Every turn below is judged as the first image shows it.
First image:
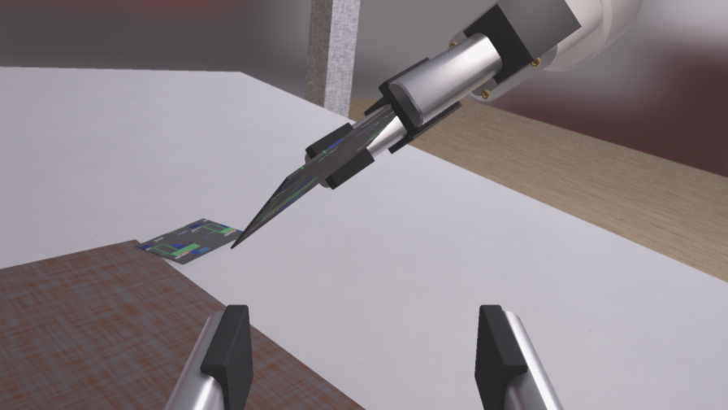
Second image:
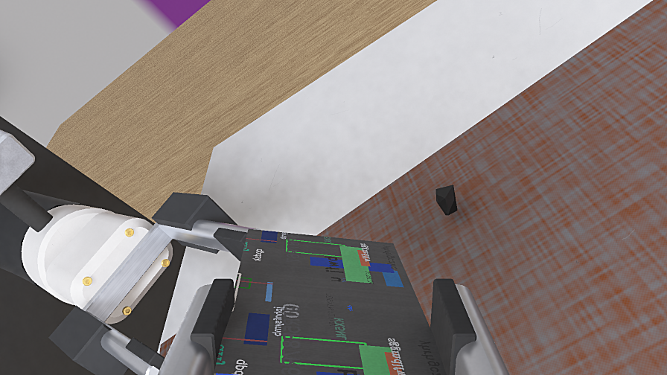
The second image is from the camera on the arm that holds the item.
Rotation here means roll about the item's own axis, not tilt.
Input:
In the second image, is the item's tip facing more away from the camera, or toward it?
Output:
away
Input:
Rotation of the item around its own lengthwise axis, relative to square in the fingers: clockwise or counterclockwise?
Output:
counterclockwise
